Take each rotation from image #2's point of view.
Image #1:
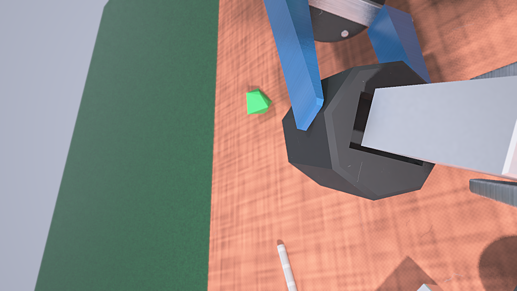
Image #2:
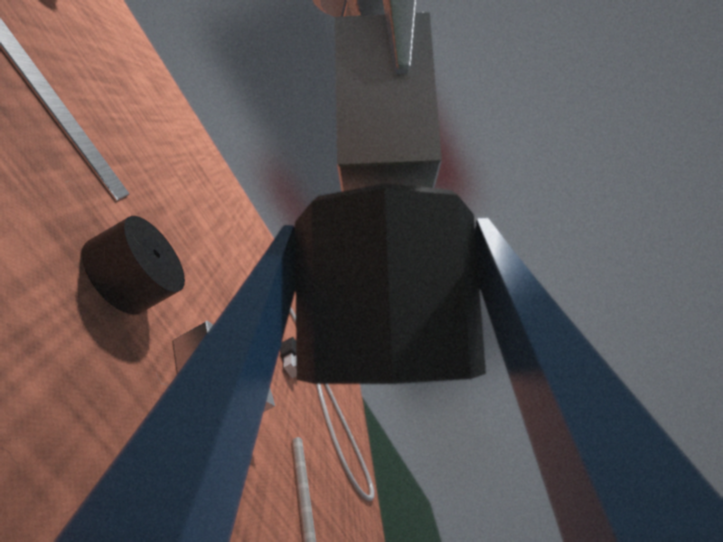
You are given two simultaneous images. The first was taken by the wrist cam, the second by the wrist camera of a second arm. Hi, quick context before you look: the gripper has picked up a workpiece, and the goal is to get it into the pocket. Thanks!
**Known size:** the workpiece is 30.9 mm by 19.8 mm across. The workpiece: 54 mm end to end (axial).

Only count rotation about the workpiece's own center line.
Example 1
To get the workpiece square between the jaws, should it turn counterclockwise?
no

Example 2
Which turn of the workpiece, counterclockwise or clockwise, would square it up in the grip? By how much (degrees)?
14° clockwise

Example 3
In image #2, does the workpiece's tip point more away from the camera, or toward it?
toward
